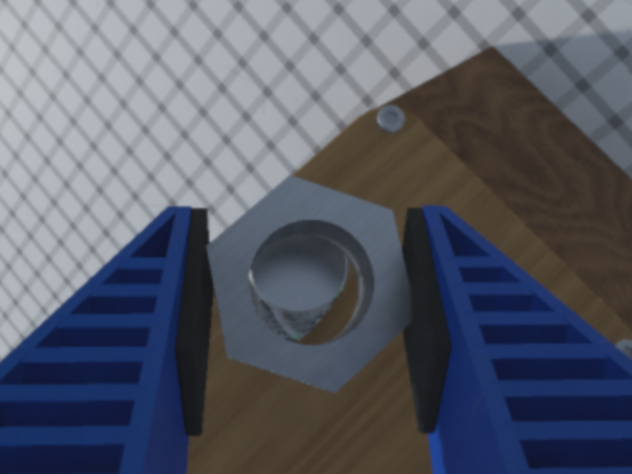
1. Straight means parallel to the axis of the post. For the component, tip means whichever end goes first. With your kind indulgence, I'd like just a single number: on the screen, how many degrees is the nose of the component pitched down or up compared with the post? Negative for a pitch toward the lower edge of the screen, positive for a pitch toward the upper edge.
+5°
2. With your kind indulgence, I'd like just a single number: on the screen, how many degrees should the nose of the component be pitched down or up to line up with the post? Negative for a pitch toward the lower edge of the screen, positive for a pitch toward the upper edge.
-5°
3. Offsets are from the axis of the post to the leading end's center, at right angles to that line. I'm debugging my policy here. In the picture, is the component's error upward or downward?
Downward
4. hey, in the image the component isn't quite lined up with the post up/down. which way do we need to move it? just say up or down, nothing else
up
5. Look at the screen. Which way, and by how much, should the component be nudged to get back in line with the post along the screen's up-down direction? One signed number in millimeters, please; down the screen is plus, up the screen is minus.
-4.3 mm
